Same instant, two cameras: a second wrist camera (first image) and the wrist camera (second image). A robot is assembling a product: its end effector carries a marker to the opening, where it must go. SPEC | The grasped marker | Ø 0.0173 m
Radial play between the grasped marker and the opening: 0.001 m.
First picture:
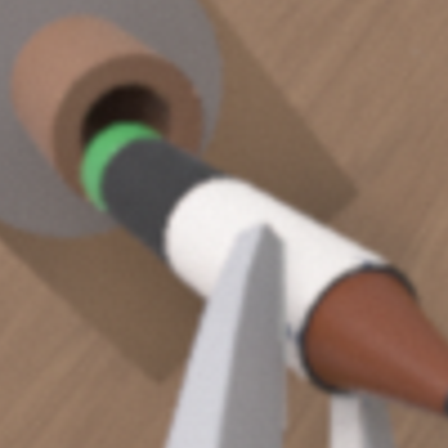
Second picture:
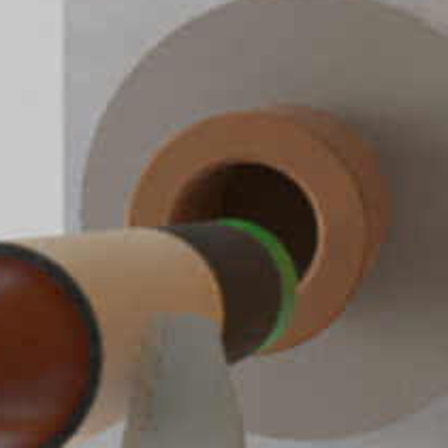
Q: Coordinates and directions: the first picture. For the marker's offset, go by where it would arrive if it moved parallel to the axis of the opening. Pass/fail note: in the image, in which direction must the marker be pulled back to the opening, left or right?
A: Right
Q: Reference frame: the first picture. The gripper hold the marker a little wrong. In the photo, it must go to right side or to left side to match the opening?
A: Right side
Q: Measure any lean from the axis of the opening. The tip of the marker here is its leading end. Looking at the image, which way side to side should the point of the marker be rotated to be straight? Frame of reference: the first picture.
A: Right
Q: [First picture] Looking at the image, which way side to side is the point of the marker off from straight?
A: Left
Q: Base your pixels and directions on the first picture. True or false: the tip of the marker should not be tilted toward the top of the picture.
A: False
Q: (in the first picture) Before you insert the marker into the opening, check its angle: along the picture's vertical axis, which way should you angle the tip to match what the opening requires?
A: Up
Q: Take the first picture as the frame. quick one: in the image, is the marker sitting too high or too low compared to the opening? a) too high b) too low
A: b
